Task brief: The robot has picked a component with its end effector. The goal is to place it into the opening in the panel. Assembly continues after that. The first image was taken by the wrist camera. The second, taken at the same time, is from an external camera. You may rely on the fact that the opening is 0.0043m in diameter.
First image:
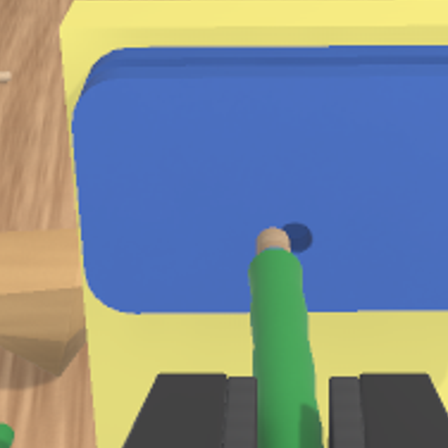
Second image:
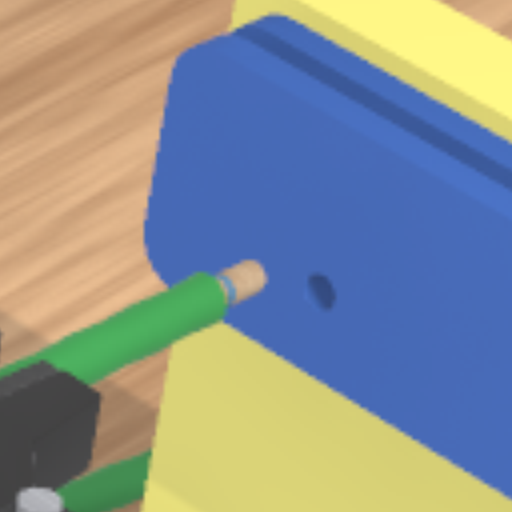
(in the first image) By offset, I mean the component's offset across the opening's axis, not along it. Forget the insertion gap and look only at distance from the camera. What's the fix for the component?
Move it away from the camera.

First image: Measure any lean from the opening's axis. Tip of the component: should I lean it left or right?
Right.

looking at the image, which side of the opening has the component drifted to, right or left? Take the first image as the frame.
left

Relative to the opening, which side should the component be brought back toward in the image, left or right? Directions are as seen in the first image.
Right

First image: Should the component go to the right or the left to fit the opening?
It should go to the right.
